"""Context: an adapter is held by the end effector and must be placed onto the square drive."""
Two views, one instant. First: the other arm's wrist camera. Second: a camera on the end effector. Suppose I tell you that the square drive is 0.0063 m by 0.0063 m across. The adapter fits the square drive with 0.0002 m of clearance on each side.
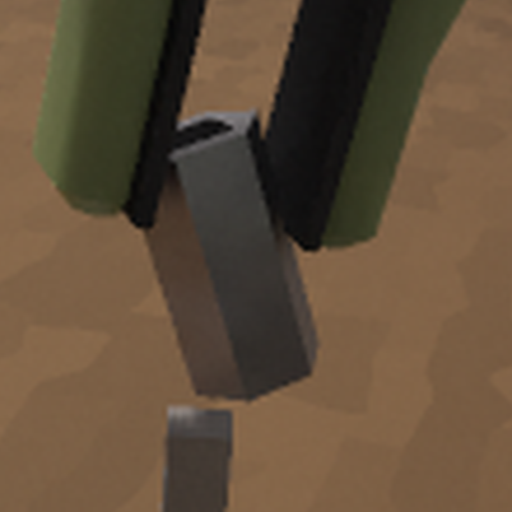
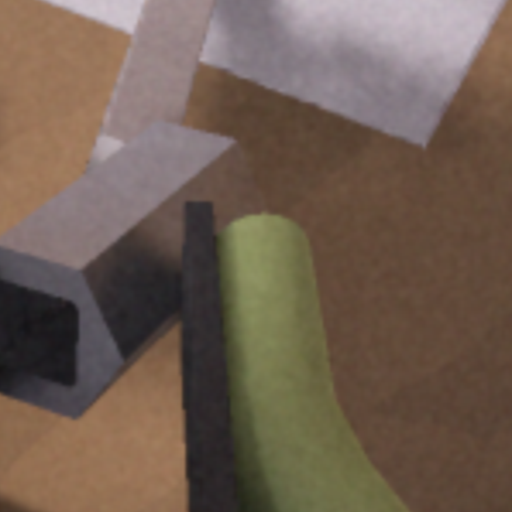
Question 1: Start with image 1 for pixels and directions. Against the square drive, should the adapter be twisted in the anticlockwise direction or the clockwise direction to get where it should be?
clockwise
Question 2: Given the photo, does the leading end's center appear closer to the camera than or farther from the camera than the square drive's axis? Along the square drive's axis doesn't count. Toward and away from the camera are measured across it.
Farther
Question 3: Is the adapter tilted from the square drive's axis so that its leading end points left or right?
Right
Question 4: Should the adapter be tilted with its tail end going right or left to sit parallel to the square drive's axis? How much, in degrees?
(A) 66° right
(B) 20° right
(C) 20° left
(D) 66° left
B
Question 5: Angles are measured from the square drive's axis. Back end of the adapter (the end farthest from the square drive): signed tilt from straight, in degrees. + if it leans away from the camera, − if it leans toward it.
-2°
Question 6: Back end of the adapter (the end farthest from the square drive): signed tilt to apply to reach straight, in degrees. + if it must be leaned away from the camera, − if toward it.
2°
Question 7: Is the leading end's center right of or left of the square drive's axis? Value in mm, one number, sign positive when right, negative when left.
5
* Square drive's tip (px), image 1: (200, 422)
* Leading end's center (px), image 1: (258, 370)
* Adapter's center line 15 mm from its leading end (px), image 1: (217, 230)
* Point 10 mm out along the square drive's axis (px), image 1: (208, 327)
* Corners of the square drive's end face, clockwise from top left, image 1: (168, 406), (232, 410), (233, 439), (167, 435)
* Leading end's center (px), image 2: (194, 196)
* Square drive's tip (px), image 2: (124, 177)
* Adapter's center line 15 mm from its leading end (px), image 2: (101, 275)
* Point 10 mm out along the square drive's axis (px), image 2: (103, 244)
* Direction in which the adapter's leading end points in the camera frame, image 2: [0.48, -0.41, 0.78]
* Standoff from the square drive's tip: 4 mm
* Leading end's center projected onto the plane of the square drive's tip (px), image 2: (201, 168)
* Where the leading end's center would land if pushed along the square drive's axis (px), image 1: (254, 410)
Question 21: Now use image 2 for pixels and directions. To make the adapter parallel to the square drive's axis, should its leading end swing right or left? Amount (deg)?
20° left
